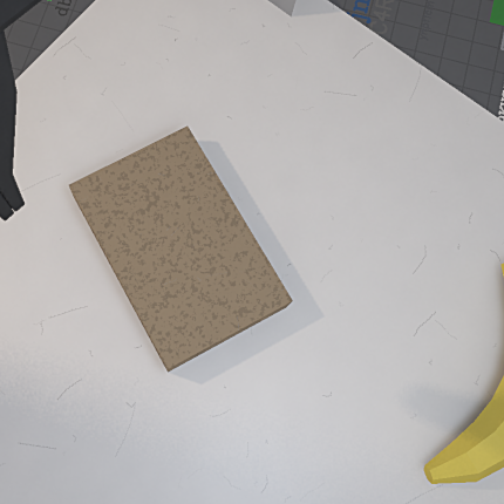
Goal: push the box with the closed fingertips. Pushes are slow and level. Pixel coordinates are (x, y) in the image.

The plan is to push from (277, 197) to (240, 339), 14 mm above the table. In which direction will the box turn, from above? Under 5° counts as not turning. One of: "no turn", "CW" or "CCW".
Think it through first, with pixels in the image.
In the image, it goes mostly down.
The center of mass is at (177, 246).
The push's line passes right of the center of mass.
Pushing down, right of the center of mass, turns it clockwise.
Answer: CW
